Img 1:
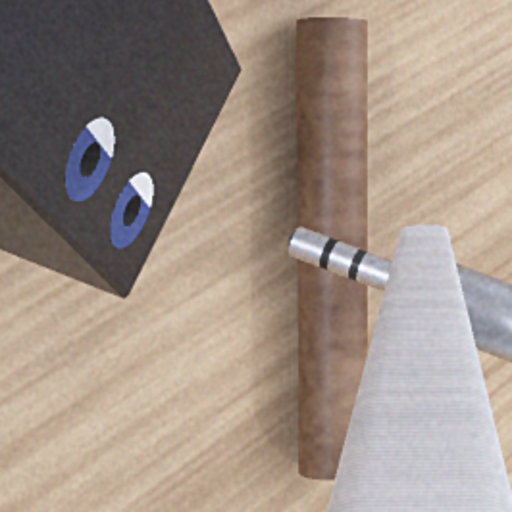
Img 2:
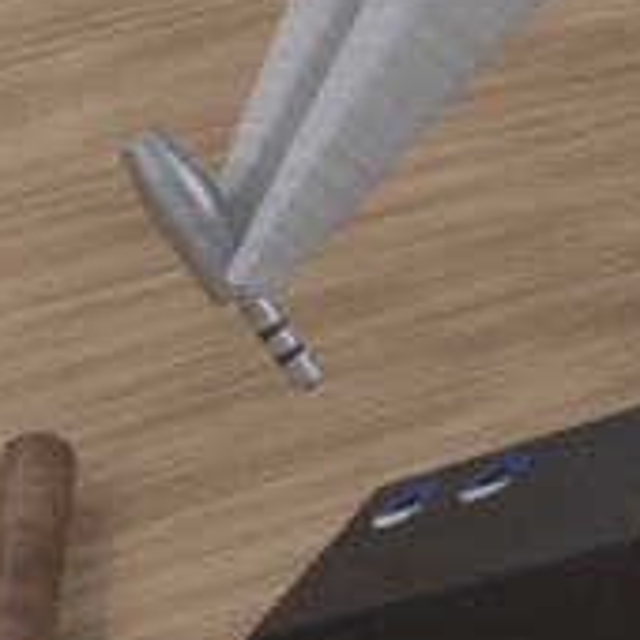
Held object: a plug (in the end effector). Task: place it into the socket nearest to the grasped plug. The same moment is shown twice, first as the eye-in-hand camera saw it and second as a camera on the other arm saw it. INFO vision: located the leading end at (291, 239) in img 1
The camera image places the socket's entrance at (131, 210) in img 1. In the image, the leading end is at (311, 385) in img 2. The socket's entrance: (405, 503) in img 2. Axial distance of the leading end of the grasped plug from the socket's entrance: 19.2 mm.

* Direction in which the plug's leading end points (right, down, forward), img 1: [-0.92, -0.35, 0.18]
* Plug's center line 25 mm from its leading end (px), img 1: (500, 319)
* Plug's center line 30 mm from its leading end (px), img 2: (163, 174)
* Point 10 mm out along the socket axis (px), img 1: (209, 240)
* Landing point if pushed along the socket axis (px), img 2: (399, 516)
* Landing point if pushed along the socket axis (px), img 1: (140, 182)
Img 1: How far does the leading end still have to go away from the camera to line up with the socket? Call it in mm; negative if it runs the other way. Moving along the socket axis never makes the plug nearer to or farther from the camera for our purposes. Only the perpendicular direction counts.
0
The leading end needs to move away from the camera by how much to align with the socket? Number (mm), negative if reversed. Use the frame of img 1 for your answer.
0
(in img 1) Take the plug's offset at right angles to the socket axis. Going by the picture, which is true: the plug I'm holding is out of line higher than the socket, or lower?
higher
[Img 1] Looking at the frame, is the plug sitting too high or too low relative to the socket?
Too high
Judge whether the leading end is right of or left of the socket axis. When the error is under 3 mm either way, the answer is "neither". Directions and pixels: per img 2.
neither
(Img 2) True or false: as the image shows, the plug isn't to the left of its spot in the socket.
False
